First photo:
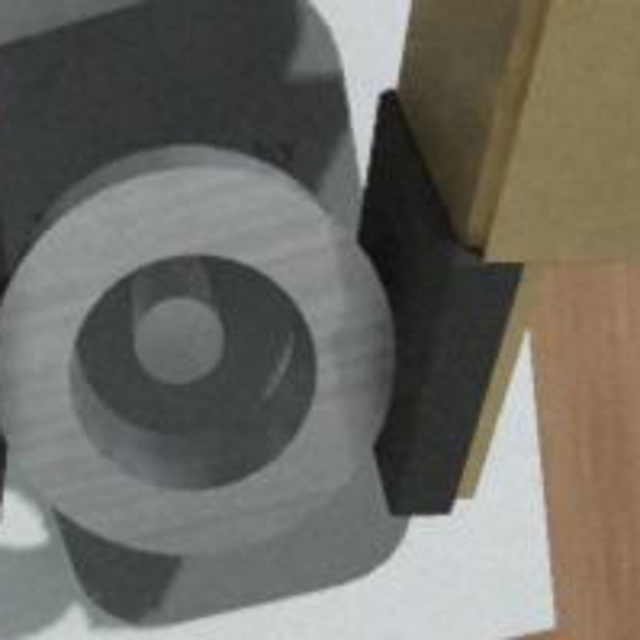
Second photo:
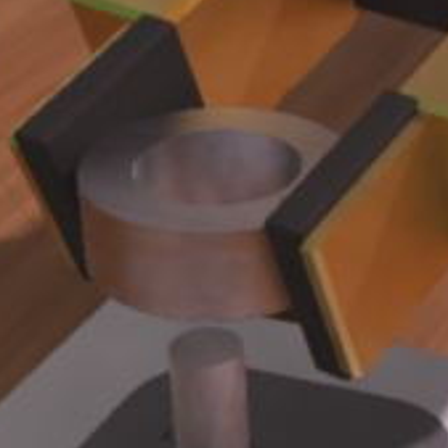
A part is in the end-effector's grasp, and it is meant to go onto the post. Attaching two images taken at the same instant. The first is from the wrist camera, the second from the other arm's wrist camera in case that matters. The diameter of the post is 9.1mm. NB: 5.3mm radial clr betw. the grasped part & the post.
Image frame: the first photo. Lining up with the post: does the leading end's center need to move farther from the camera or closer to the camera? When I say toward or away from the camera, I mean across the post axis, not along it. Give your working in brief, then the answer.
The first photo: leading end at (184, 334), post at (179, 341)
The second photo: leading end at (223, 252), post at (206, 346)
Let g be the gap along the axis, d the offset away from the first photo's camera, and s the offset to the right in the first photo
s ≈ 0.6 mm
In the first photo it looks -0.6 mm out along the axis: 0.3 g + 0.95 d - 0.01 s = -0.6
In the second photo it looks 11.4 mm out along the axis: 0.84 g - 0.46 d - 0.3 s = 11.4
Solving: g = 11.5 mm, d = -4.2 mm
So: Farther
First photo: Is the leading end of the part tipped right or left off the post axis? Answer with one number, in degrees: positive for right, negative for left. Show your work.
Leading end at (184, 334)
10 mm back along its center line: (191, 370)
If it were straight, that would be at (191, 370)
The difference has a component of 0.1 px right
At about 12.31 px/mm, that's 0.1 / 12.31 = 0.0 mm
Its tail end leans asin(0.0 / 10) = 0° that way
So: 0
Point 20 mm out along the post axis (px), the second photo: (196, 206)
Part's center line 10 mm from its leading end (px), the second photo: (219, 181)
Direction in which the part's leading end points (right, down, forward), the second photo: [-0.07, 0.87, 0.48]
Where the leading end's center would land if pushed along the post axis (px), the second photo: (228, 330)
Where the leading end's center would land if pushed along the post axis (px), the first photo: (177, 300)
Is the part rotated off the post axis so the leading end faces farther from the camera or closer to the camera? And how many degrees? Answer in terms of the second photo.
0 deg
